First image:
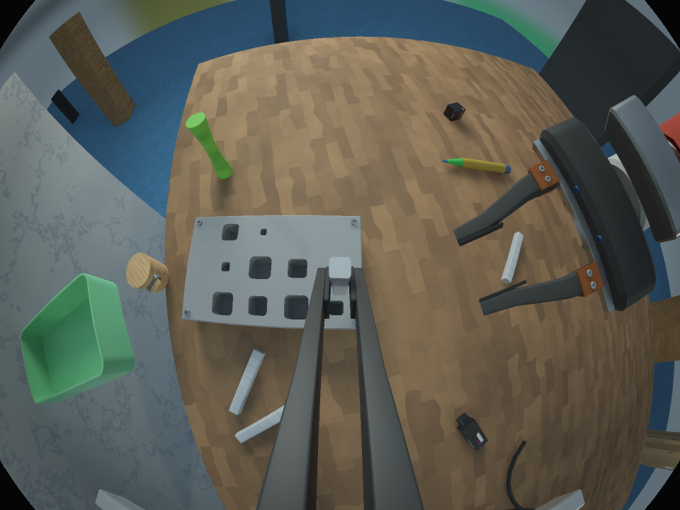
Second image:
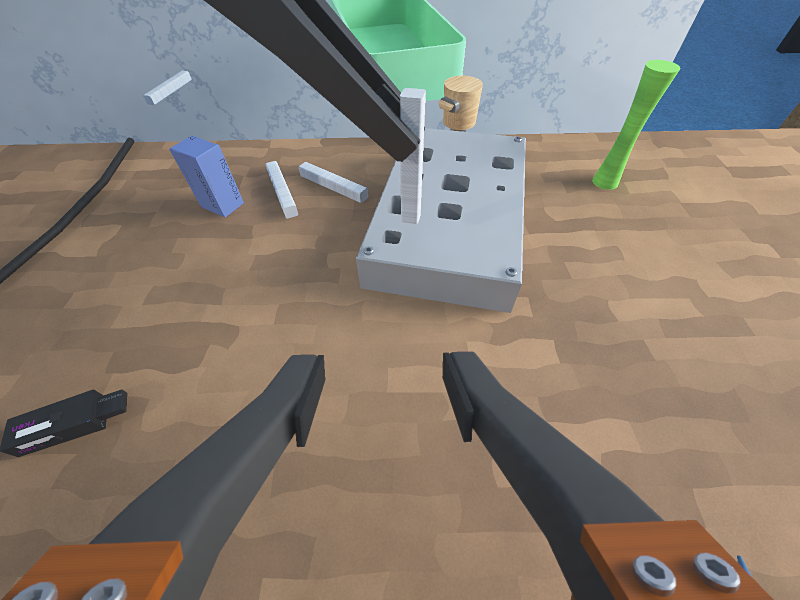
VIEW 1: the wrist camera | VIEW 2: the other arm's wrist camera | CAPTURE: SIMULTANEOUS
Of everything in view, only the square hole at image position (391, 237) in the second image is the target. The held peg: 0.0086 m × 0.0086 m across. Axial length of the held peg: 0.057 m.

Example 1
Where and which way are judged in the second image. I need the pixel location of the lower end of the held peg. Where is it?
(410, 217)

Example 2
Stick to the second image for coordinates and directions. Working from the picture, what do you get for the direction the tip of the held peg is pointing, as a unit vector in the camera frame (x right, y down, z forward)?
[0.01, 0.65, 0.76]

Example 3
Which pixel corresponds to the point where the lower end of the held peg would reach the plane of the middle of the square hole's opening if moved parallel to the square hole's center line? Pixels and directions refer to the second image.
(410, 242)

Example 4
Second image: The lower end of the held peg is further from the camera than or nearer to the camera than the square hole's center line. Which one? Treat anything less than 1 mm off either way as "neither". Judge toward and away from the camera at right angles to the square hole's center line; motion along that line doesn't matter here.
nearer

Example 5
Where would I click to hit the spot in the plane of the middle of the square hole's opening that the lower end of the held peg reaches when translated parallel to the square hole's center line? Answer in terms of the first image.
(338, 292)

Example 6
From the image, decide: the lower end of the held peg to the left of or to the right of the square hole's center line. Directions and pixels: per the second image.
right

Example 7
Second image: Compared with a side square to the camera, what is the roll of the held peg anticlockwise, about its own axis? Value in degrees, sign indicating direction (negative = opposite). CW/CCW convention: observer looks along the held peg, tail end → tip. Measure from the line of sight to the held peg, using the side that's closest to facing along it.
-11.2

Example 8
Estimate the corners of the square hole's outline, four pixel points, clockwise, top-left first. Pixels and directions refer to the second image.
(385, 229), (402, 232), (398, 244), (380, 242)

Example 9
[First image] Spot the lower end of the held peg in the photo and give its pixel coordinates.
(340, 288)

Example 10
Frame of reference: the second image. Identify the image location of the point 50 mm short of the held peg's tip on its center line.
(412, 113)

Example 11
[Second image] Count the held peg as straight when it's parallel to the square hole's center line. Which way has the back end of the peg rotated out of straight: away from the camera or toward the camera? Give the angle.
Away from the camera, 2.7°

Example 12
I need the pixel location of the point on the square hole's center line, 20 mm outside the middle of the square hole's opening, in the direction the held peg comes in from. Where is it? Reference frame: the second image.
(390, 206)

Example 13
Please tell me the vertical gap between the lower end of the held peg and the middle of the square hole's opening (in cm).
1.64 cm

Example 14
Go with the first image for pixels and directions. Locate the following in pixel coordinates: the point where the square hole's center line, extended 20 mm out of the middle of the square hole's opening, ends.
(337, 305)

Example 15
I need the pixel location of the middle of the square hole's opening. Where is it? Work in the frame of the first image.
(336, 307)

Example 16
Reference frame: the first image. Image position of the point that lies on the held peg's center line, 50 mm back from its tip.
(340, 271)
